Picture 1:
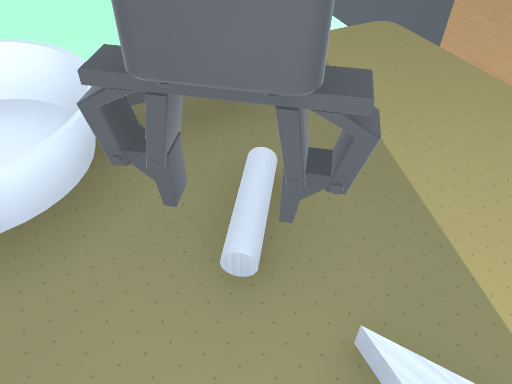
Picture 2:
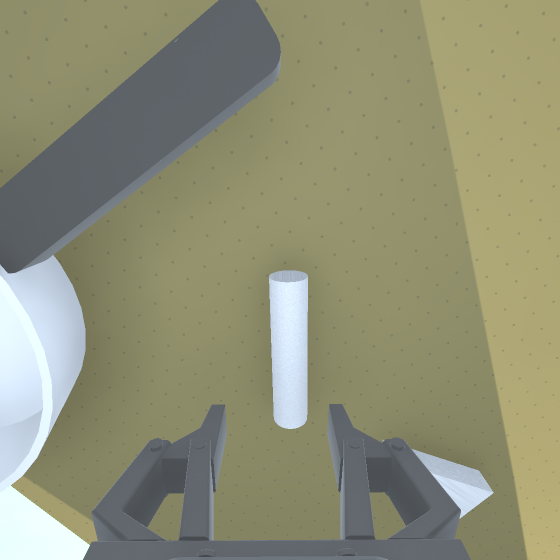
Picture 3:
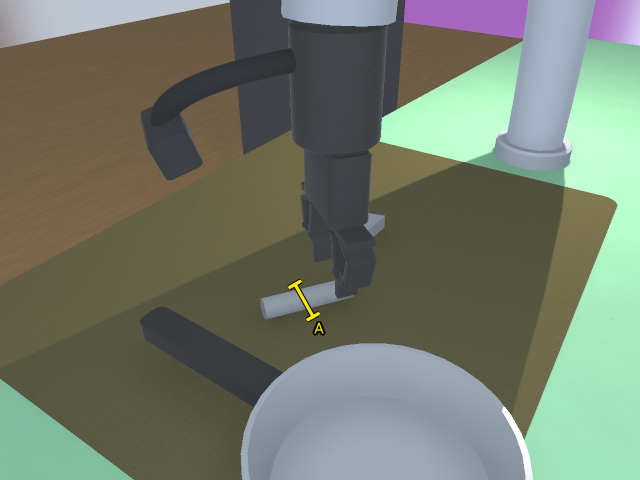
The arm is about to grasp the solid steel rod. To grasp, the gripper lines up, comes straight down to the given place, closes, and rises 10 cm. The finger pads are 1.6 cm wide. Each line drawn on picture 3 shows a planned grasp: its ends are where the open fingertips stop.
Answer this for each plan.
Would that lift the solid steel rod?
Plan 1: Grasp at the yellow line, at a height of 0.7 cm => Yes
